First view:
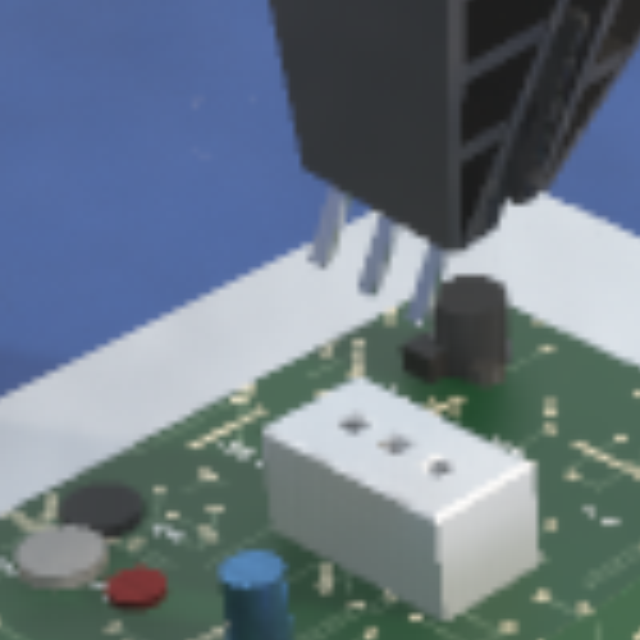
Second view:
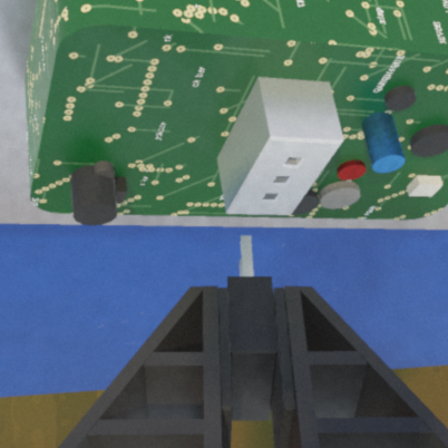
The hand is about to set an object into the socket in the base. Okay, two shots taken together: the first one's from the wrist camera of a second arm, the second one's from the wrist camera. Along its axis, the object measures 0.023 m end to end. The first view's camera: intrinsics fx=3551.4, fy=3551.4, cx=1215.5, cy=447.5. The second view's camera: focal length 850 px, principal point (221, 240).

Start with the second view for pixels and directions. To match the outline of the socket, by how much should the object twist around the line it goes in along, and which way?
Clockwise, 14°.
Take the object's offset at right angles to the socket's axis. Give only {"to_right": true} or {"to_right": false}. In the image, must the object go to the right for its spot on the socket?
{"to_right": true}
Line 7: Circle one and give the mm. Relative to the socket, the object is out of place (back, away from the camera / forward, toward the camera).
Back, away from the camera, 5.1 mm
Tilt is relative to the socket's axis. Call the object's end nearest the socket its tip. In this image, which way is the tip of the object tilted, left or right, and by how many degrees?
Right, 4 degrees
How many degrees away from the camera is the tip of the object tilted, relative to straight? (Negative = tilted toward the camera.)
18°
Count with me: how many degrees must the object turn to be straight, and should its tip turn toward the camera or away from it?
18 degrees, toward the camera.
